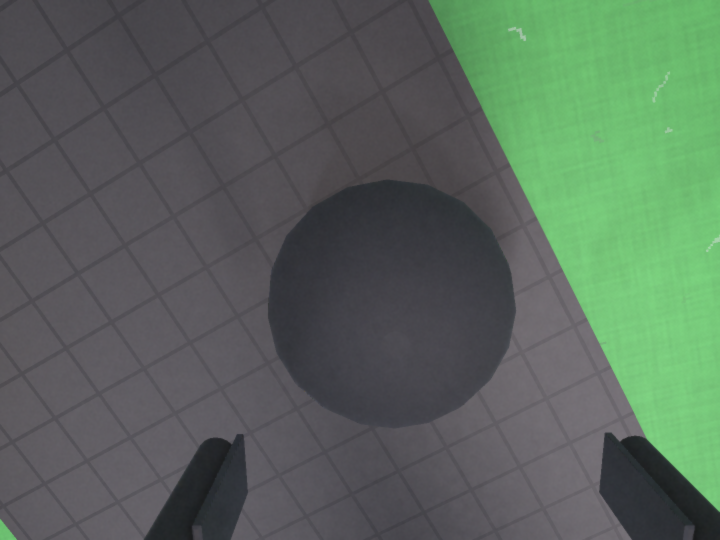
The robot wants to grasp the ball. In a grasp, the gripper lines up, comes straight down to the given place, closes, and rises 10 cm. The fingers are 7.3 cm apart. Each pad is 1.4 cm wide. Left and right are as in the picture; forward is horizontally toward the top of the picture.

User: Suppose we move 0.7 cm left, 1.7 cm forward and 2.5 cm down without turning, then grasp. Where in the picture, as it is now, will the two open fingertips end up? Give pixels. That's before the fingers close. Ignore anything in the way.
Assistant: (237, 344) and (531, 341)

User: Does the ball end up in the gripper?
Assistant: Yes

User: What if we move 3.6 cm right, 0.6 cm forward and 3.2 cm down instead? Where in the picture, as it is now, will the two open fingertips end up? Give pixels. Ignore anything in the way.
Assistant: (409, 375) and (688, 373)

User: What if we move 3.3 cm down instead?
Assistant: (275, 392) and (546, 391)
